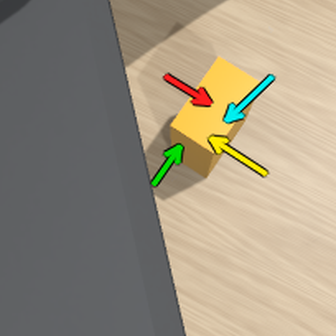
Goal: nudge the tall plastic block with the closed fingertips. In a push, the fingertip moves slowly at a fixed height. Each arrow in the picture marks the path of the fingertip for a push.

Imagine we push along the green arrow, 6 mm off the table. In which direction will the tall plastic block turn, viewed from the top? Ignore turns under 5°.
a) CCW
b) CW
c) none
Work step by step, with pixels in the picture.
The push goes from (154, 183) to (179, 147).
In the picture, it goes mostly up.
The center of mass is at (211, 123). Projected to the push's height, it's at (208, 136).
The push's line passes left of the center of mass.
Pushing up, left of the center of mass, turns it clockwise.
Answer: b
